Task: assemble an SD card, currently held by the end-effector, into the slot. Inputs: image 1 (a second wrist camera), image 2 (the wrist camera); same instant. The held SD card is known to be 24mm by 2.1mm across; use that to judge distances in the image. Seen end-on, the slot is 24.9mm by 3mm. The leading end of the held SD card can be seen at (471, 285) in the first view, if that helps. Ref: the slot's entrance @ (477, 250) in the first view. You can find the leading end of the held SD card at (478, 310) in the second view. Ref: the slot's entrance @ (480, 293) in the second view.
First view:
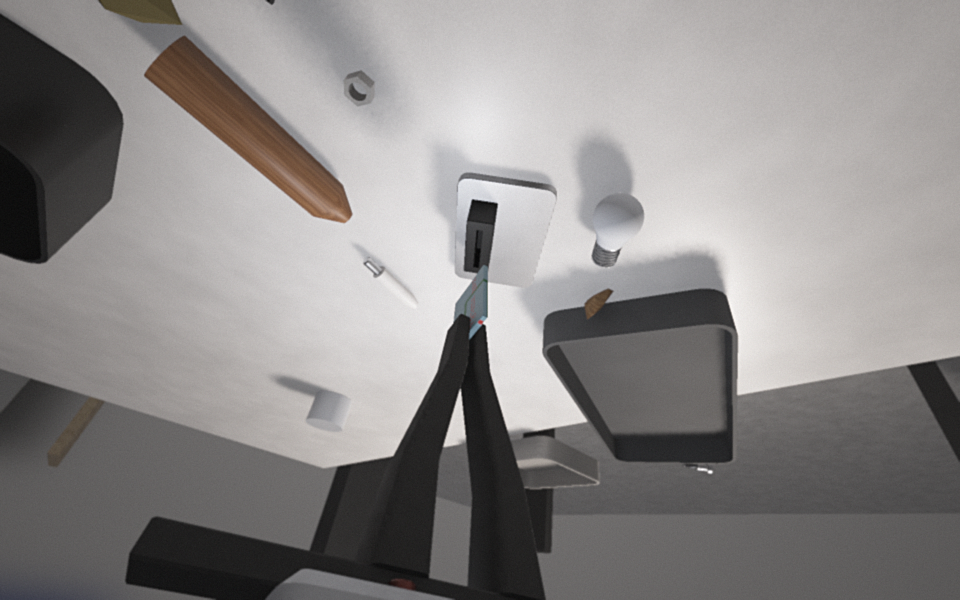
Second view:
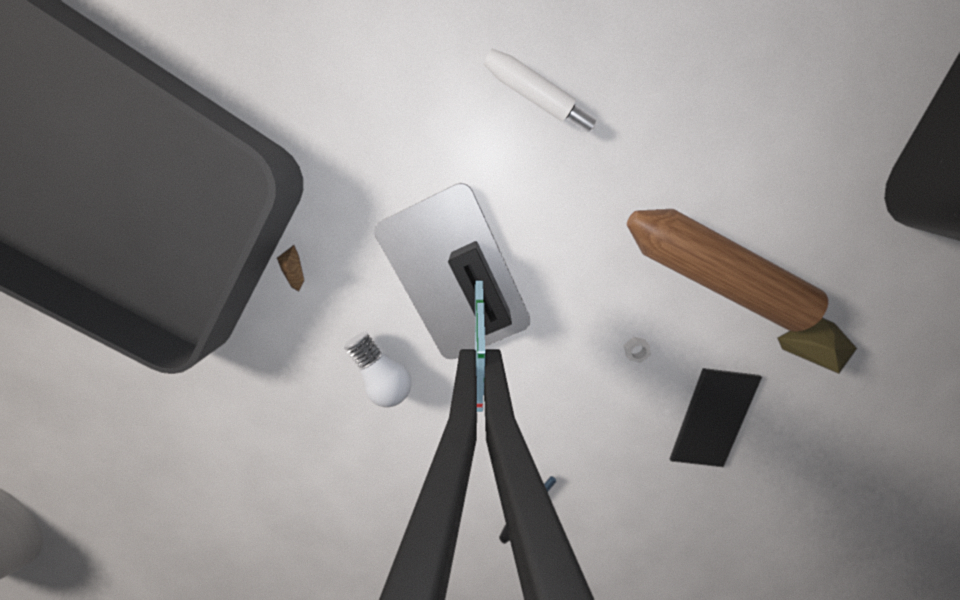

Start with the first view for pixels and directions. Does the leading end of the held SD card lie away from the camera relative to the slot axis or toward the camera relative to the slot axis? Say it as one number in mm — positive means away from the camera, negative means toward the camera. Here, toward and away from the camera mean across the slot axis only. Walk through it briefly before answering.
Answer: The first view: leading end at (471, 285), slot at (477, 250)
The second view: leading end at (478, 310), slot at (480, 293)
Let g be the gap along the axis, d the offset away from the first view's camera, and s the offset to the right in the first view
s ≈ 0.1 mm
In the first view it looks 15.4 mm out along the axis: 0.73 g + 0.68 d = 15.4
In the second view it looks 5.6 mm out along the axis: 0.33 g - 0.87 d + 0.37 s = 5.6
Solving: g = 20.0 mm, d = 1.2 mm
Answer: 1.2
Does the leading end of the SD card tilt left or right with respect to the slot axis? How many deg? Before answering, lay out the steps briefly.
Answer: Leading end at (471, 285)
20 mm back along its center line: (469, 316)
If it were straight, that would be at (463, 324)
The difference has a component of 4.0 px right
At about 2.55 px/mm, that's 4.0 / 2.55 = 1.6 mm
Its rear end leans asin(1.6 / 20) = 5° that way, so its leading end points left
Answer: Left, 5°
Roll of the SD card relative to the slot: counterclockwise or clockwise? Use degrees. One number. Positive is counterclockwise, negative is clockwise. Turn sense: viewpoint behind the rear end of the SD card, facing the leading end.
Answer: -26
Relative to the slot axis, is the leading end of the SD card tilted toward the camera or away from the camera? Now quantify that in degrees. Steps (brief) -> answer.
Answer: Leading end at (471, 285)
20 mm back along its center line: (469, 316)
If it were straight, that would be at (463, 324)
The difference has a component of 7.7 px toward the camera
At about 1.38 px/mm, that's 7.7 / 1.38 = 5.6 mm
Its rear end leans asin(5.6 / 20) = 16° that way, so its leading end points away from the camera
Answer: Away, 16°
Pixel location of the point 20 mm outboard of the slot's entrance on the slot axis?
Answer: (471, 284)
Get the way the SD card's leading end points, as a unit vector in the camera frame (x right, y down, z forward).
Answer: [0.02, -0.62, 0.79]
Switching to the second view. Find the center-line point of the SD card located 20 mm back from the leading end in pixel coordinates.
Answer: (479, 352)
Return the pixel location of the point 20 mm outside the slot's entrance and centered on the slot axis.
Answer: (480, 313)
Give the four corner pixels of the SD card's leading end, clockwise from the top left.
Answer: (475, 280), (482, 280), (481, 337), (475, 337)
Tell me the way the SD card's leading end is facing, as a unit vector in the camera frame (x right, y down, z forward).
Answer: [-0.02, -0.60, 0.80]
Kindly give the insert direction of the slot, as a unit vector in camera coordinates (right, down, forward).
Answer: [0.01, -0.34, 0.94]
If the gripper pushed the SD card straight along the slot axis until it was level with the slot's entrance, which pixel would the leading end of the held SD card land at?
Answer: (479, 291)
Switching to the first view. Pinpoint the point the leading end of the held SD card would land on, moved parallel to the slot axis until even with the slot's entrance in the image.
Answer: (477, 251)
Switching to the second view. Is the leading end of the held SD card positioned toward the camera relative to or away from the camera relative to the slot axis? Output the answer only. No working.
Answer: Toward
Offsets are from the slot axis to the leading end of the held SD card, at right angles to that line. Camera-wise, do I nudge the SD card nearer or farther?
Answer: farther
